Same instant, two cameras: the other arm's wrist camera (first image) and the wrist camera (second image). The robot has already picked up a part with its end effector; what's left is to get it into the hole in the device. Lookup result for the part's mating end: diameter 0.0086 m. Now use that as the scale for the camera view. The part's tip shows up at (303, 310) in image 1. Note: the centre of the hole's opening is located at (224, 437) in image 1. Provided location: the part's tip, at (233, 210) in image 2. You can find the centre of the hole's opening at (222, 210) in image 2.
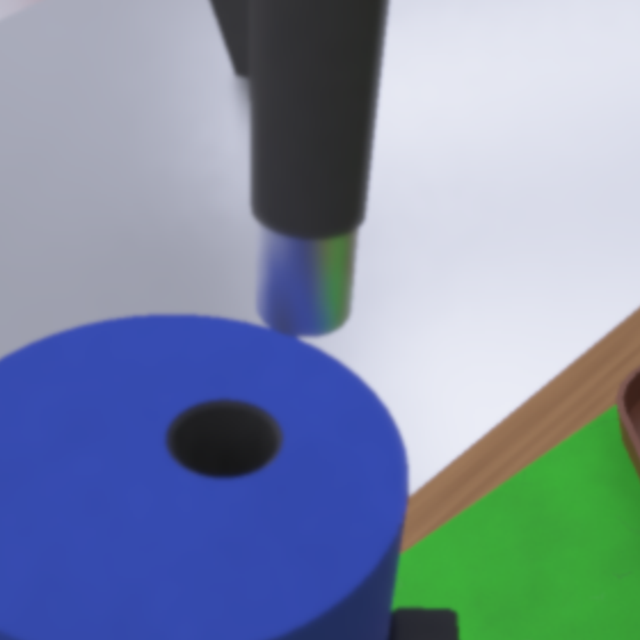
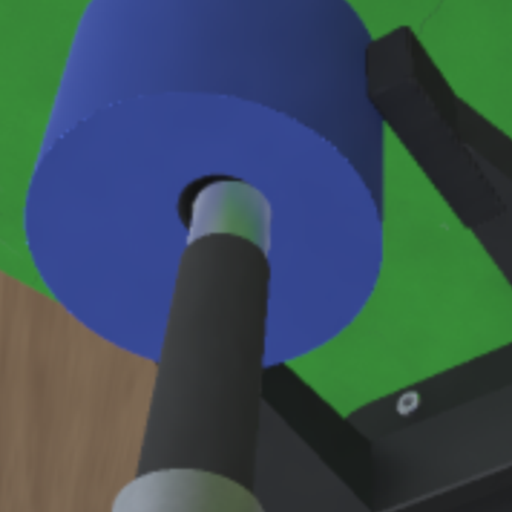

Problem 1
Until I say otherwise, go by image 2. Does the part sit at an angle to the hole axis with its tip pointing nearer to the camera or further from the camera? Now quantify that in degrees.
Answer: 1 deg further

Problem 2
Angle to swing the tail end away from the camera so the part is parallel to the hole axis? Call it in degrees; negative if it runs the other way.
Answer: 1

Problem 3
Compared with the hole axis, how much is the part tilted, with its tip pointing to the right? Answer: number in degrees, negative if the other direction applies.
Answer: 0

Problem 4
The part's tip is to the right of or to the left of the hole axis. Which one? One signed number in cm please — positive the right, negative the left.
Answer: 0.13

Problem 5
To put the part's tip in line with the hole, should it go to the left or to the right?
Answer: Left

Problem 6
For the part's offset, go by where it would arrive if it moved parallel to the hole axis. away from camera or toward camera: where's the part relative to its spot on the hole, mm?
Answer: toward camera, 8.8 mm

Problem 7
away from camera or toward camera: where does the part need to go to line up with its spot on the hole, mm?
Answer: away from camera, 8.8 mm
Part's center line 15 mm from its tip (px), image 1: (311, 155)
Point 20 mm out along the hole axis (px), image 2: (206, 322)
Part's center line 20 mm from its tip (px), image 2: (216, 330)
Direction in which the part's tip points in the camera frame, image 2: [-0.01, -0.71, 0.70]
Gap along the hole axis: 1.08 cm
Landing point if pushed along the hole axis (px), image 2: (240, 153)
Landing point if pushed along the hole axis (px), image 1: (299, 401)

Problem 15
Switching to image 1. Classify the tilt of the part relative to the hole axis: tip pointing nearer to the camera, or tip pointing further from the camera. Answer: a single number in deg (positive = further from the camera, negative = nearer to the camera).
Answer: -1
